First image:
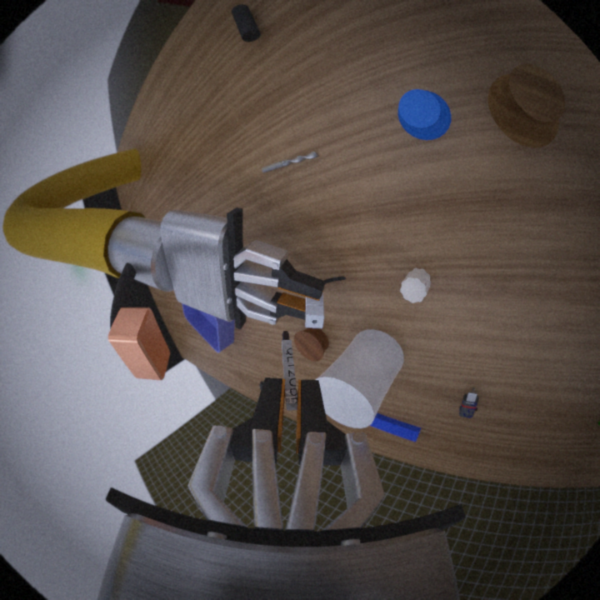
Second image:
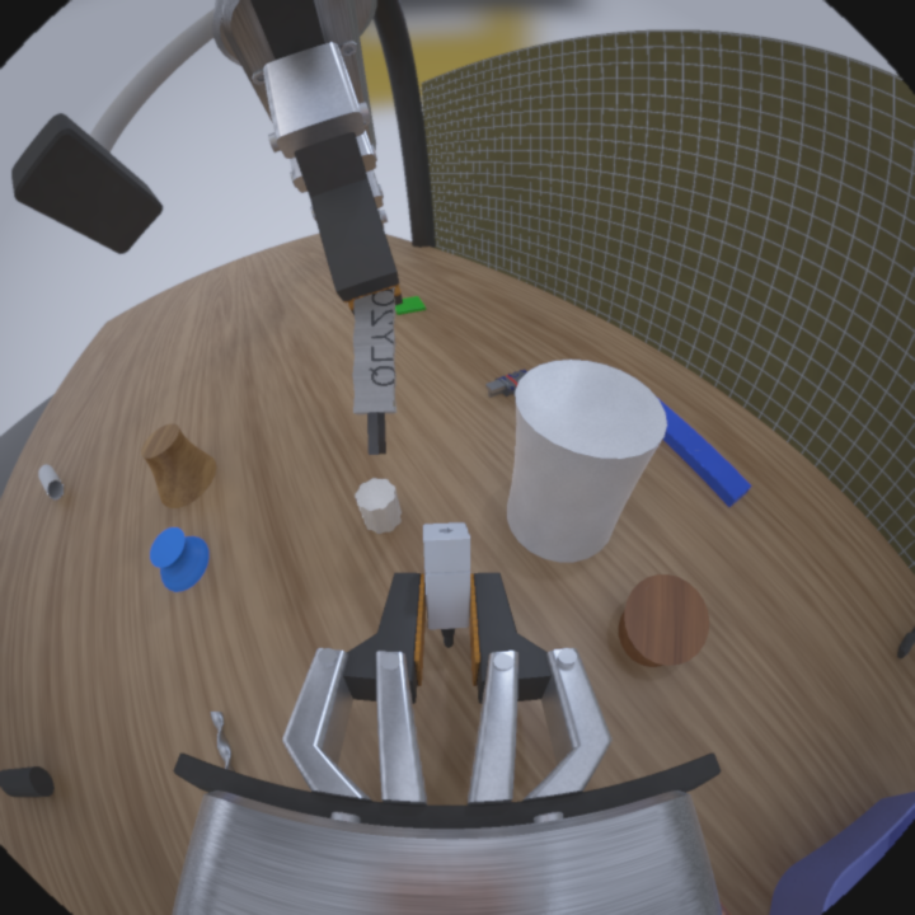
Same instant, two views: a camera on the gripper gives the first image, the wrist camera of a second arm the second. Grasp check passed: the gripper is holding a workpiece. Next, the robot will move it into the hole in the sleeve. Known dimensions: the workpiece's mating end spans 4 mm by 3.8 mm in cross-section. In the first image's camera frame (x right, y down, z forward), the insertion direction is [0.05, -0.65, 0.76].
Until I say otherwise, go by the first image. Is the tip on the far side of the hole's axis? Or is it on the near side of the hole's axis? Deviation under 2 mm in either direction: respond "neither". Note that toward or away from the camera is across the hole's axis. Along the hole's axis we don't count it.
Near side
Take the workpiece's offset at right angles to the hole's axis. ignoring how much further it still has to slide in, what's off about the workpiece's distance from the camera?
it's too close
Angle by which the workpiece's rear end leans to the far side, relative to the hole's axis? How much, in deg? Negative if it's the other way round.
0
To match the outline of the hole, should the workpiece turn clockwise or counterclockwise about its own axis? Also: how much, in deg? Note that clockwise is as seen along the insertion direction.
Unclear from this view: probably between 5° clockwise and 35° counterclockwise. A closer look or another angle would help.
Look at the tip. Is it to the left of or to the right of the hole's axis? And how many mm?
18 mm left
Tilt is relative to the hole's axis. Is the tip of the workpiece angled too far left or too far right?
Too far left
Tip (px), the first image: (285, 332)
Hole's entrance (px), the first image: (314, 322)
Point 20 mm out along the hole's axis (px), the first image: (314, 345)
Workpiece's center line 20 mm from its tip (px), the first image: (288, 362)
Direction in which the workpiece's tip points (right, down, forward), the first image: [-0.08, -0.65, 0.75]
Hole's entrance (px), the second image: (445, 530)
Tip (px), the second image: (376, 454)
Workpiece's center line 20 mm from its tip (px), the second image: (374, 362)
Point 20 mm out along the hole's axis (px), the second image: (443, 459)
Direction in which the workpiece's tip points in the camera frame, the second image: [0.03, 1.00, 0.03]
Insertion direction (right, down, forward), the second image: [0.02, 0.99, 0.16]
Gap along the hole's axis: 25 mm
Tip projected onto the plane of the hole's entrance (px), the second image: (384, 559)
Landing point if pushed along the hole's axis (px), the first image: (288, 303)
